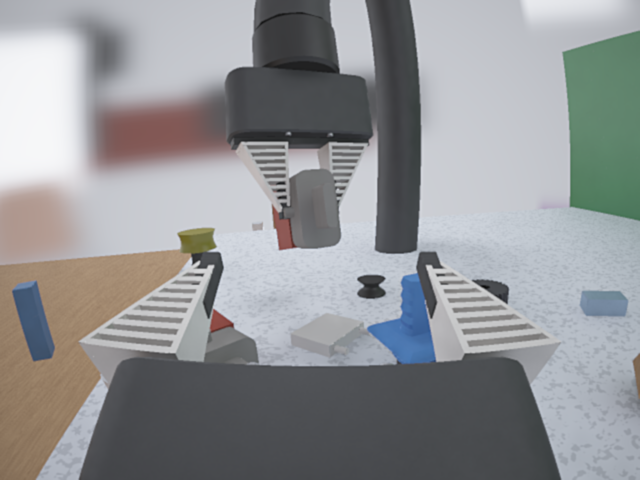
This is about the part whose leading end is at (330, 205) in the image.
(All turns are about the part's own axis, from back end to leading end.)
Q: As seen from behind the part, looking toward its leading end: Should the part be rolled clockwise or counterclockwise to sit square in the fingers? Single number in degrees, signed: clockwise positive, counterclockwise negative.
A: -3
